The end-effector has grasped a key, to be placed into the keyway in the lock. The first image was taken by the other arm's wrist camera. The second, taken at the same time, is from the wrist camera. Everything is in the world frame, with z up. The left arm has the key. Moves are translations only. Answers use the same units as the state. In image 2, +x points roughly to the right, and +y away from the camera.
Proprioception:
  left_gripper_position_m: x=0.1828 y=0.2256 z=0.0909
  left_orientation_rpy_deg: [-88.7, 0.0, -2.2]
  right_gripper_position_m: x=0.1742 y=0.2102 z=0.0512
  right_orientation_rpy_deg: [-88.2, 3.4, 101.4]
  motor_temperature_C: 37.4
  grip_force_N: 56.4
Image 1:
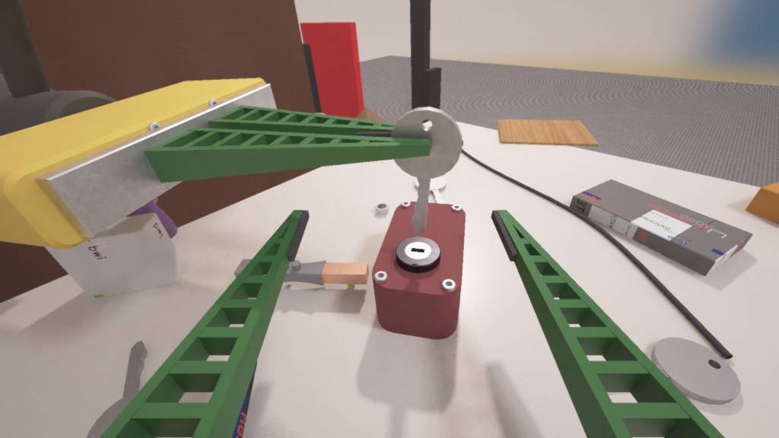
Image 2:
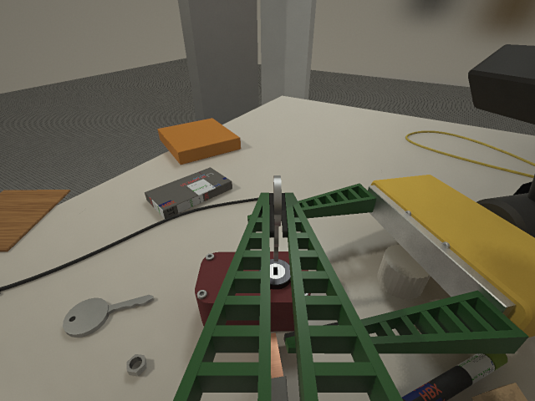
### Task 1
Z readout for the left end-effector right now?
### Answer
0.0909 m
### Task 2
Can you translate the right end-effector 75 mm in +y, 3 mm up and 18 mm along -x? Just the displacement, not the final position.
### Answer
x=-0.0180 y=0.0750 z=0.0030
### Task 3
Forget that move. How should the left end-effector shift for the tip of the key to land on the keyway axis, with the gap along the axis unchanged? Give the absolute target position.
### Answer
x=0.1827 y=0.2256 z=0.0909
